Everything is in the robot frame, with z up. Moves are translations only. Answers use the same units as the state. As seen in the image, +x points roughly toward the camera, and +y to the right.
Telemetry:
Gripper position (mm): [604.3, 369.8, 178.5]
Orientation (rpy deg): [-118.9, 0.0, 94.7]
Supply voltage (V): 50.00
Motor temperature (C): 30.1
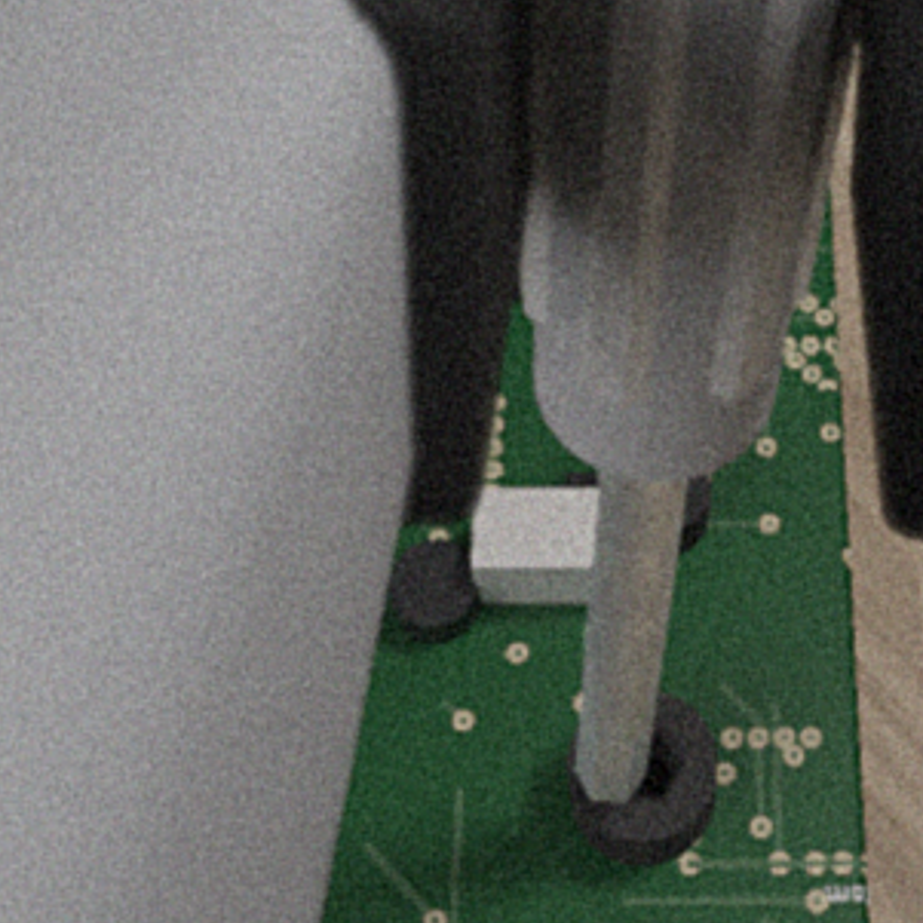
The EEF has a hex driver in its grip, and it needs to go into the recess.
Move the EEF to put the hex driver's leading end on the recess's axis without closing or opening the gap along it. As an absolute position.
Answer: [602.4, 371.7, 178.5]
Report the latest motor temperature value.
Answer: 30.1 C
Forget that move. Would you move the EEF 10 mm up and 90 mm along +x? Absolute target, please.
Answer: [694.3, 369.8, 188.5]
